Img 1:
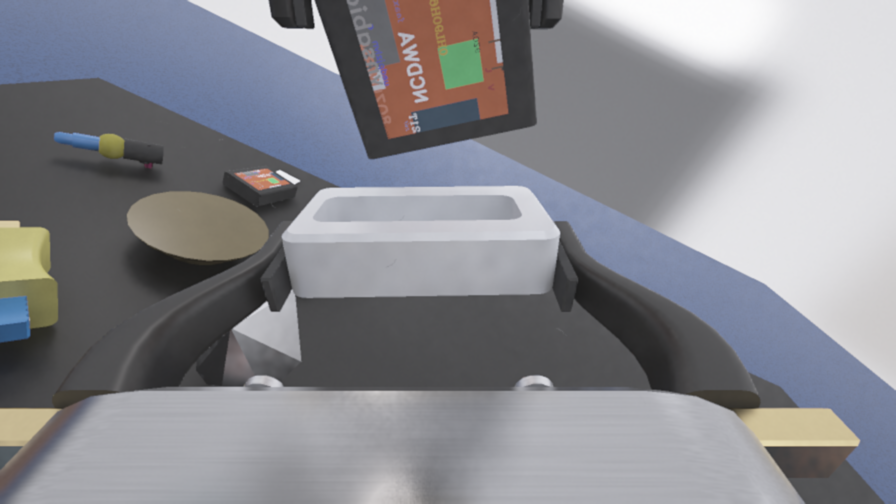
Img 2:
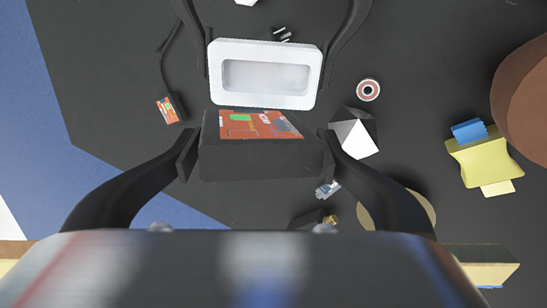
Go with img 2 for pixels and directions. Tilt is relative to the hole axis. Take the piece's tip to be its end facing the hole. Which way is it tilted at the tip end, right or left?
left
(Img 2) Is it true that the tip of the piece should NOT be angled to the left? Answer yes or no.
yes
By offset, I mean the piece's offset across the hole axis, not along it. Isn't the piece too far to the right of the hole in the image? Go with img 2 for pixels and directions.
No
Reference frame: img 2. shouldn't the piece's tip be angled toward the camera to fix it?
yes
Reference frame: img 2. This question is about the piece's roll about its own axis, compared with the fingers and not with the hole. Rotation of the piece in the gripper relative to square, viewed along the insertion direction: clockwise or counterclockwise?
Clockwise
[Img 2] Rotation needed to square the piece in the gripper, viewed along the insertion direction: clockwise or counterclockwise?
Counterclockwise
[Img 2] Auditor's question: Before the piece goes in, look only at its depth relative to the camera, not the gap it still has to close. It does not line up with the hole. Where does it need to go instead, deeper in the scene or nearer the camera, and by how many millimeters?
Nearer the camera, 22 mm
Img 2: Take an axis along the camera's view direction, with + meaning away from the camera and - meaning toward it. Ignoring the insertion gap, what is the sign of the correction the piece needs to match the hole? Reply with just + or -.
-
